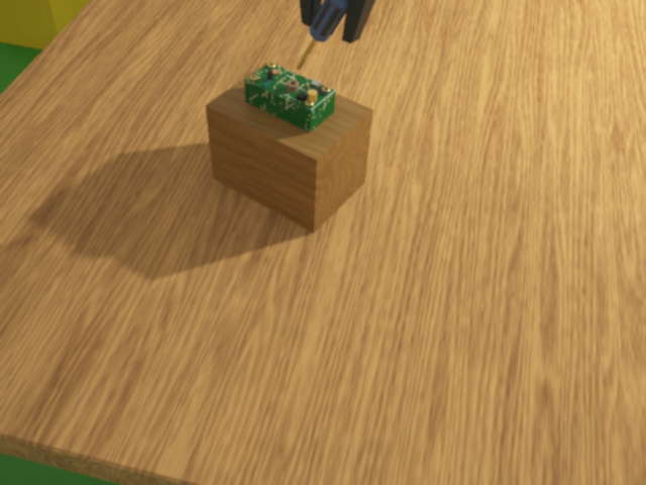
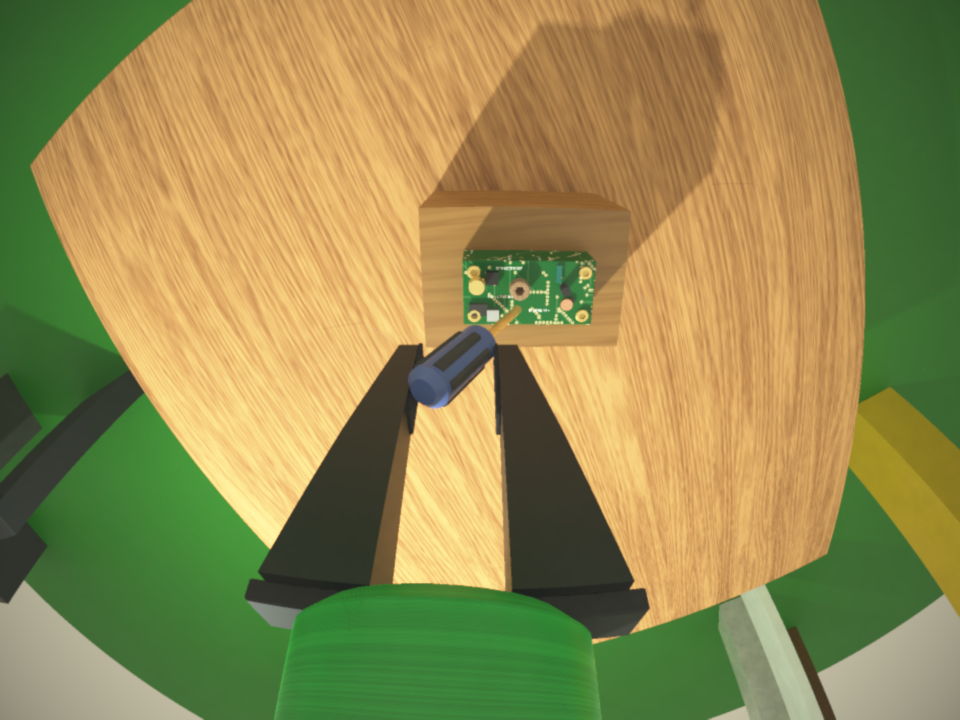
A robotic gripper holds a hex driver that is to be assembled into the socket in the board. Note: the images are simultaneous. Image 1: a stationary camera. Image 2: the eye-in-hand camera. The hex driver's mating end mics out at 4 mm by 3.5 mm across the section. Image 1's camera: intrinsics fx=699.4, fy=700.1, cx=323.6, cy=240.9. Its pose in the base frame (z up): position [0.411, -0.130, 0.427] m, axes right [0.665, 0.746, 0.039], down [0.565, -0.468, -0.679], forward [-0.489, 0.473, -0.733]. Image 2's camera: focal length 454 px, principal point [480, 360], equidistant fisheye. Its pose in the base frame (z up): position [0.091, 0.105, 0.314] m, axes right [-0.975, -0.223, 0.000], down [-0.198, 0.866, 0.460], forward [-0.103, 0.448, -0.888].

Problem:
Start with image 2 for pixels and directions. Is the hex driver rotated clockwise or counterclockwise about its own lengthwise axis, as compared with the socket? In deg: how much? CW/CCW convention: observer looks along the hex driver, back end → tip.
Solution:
Can't tell exactly from this view: probably between 21° clockwise and 9° counterclockwise. I'd look again from closer, or from another side.
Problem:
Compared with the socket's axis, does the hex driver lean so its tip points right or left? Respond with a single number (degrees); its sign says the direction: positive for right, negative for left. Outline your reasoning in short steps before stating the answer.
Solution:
Tip at [518, 309]
50 mm back along its center line: [467, 353]
If it were straight, that would be at [528, 359]
The difference has a component of 59.5 px left
At about 2.75 px/mm, that's 59.5 / 2.75 = 21.6 mm
Its back end leans asin(21.6 / 50) = 26° that way, so its tip points right
Final answer: 26
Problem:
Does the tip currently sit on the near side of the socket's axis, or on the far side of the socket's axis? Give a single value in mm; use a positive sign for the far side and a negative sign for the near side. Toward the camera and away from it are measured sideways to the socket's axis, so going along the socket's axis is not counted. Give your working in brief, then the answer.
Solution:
Image 2: tip at [518, 309], socket at [520, 291]
Image 1: tip at [298, 68], socket at [292, 82]
Let g be the gap along the axis, d the offset away from image 2's camera, and s the offset to the right in image 2
s ≈ -2.8 mm
In image 2 it looks 7.8 mm out along the axis: 0.33 g + 0.94 d + 0.02 s = 7.8
In image 1 it looks 11.2 mm out along the axis: 0.82 g + 0.52 d + 0.22 s = 11.2
Solving: g = 11.7 mm, d = 4.2 mm
Final answer: 4.2
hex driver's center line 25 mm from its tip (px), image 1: [310, 47]
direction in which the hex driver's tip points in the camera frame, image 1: [-0.40, 0.41, 0.82]
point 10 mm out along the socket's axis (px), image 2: [521, 298]
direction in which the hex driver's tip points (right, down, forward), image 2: [0.44, -0.42, 0.79]
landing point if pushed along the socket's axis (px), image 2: [516, 300]
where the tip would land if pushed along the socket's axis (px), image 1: [298, 80]
